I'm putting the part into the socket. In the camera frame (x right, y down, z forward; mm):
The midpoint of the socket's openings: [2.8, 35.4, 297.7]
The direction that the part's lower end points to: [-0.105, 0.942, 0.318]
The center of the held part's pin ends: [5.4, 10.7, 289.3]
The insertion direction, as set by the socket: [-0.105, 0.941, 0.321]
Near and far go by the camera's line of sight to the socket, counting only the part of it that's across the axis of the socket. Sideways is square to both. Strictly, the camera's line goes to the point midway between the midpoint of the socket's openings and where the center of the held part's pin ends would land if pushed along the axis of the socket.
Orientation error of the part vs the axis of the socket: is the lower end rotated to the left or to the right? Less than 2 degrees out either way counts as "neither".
neither
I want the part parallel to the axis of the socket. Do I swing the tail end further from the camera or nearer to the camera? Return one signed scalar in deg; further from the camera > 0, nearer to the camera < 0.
0
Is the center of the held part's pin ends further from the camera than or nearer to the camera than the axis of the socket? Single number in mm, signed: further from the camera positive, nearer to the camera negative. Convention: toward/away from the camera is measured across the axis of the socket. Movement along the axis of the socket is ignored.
0.1
